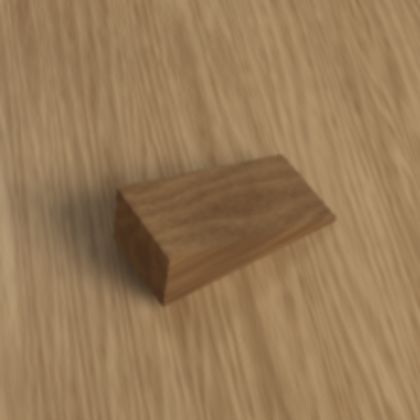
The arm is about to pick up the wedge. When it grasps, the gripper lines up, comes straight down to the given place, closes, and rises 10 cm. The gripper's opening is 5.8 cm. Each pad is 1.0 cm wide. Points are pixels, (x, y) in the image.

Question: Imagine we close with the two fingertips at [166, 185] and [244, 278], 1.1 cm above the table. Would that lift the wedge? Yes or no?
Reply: Yes
